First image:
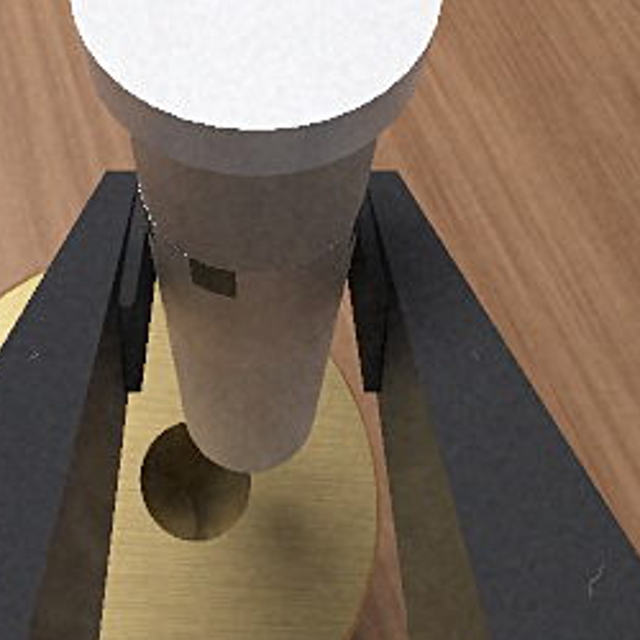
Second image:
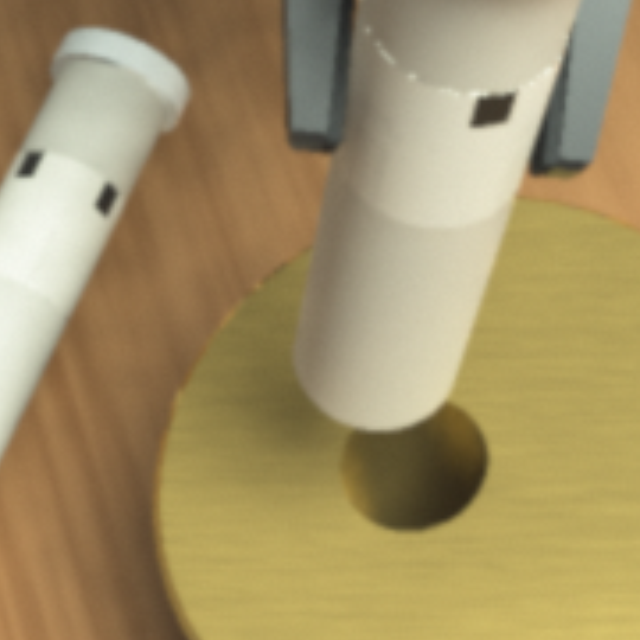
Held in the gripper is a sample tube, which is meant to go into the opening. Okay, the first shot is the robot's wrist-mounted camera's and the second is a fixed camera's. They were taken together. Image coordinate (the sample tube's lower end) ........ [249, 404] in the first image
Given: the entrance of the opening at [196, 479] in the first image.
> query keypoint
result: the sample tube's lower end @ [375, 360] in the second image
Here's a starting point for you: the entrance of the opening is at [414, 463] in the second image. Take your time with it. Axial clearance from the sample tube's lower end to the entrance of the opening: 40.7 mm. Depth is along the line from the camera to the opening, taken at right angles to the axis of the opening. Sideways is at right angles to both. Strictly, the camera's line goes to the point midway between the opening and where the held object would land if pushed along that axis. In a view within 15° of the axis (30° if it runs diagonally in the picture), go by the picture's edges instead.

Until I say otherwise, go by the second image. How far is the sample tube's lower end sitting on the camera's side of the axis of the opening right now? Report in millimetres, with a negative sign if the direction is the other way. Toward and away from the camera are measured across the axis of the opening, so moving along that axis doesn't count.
+3.4

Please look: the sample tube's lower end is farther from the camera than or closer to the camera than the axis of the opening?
Closer

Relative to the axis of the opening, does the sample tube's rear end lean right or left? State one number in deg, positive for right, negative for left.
+15.1

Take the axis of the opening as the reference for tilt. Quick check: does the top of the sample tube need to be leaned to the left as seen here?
Yes.
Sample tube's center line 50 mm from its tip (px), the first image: [251, 288]
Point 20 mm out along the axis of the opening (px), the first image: [221, 455]
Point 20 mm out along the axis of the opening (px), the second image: [394, 405]
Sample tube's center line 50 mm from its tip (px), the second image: [426, 163]
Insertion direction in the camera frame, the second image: [0.02, 0.49, 0.87]
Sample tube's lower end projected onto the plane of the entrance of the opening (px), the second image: [417, 483]
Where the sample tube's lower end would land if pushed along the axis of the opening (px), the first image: [194, 461]

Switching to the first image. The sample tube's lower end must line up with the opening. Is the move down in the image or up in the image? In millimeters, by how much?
Down, 3.4 mm

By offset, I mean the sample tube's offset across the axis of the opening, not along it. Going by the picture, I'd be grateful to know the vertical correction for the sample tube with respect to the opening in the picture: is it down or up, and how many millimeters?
Down, 3.4 mm
